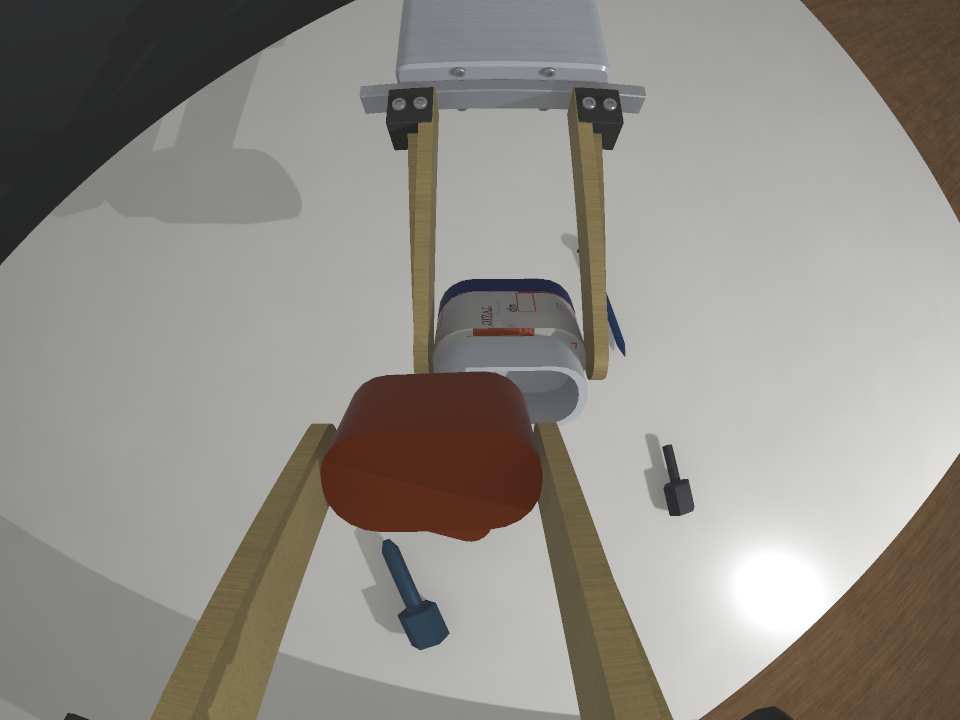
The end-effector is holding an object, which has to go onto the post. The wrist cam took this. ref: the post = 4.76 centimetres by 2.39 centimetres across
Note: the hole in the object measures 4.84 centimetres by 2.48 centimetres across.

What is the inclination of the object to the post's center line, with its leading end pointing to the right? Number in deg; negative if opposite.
-2

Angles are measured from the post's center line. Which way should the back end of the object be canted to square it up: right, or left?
It should be canted left.

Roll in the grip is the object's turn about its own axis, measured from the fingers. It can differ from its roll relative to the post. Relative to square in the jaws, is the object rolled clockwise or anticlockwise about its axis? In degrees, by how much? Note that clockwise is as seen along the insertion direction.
anticlockwise, 2°

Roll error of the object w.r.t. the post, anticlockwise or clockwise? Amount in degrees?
anticlockwise, 1°

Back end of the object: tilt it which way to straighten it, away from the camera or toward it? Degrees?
Away from the camera, 14°

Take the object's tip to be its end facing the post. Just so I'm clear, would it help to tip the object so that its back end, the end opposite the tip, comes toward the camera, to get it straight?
No

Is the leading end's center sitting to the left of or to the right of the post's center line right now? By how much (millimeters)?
left, 22 mm

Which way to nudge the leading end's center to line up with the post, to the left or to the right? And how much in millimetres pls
right, 22 mm

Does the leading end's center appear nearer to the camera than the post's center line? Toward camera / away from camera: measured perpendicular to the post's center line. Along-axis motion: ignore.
yes

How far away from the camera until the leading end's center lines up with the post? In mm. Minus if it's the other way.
4

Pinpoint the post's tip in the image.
(512, 398)

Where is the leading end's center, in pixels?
(437, 416)

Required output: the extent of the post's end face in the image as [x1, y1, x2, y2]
[435, 366, 587, 427]

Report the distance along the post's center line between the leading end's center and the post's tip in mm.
14 mm
